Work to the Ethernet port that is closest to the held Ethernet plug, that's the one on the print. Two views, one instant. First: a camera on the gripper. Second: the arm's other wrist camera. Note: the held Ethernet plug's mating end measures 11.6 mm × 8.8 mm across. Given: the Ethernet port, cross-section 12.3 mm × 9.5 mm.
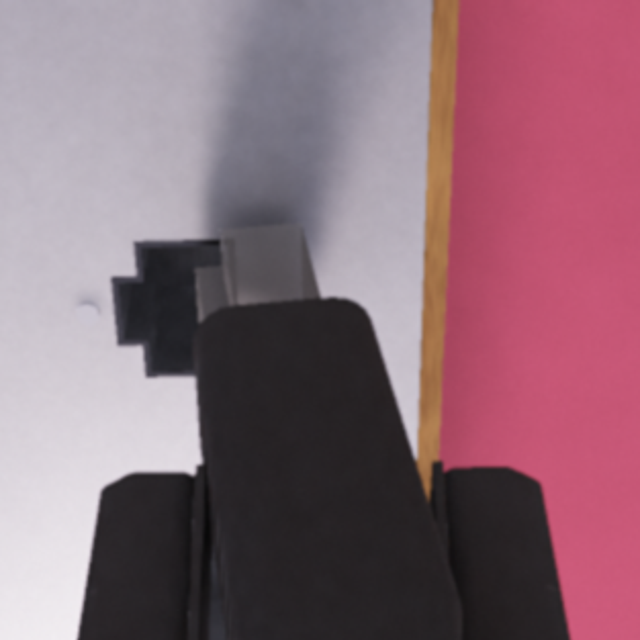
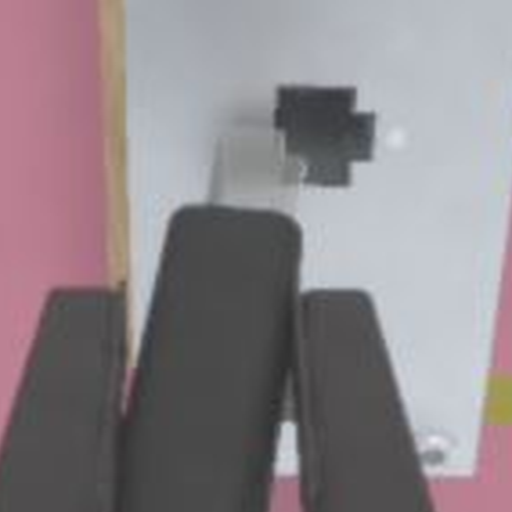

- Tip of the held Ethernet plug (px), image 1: (262, 287)
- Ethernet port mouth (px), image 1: (188, 310)
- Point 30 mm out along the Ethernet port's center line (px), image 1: (165, 525)
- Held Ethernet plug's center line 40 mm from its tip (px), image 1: (329, 593)
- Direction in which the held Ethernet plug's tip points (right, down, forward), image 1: [-0.07, -0.62, 0.78]
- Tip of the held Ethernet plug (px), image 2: (252, 168)
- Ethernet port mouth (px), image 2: (313, 137)
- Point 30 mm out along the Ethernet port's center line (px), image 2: (324, 332)
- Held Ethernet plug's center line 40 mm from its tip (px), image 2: (201, 441)
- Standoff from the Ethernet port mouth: 1.7 mm
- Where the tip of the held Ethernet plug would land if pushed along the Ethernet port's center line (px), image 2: (252, 158)
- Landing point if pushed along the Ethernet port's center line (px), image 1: (262, 277)
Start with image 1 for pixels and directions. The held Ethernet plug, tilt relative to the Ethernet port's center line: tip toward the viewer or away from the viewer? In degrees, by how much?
Away, 1°
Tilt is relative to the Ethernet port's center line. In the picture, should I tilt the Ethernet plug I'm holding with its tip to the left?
No
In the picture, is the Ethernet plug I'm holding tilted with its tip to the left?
Yes
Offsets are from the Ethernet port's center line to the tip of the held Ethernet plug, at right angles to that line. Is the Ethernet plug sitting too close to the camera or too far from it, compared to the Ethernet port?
Too close
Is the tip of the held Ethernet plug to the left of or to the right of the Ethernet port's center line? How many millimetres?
Right, 6.1 mm
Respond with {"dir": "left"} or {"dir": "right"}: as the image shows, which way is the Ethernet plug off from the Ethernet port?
{"dir": "right"}
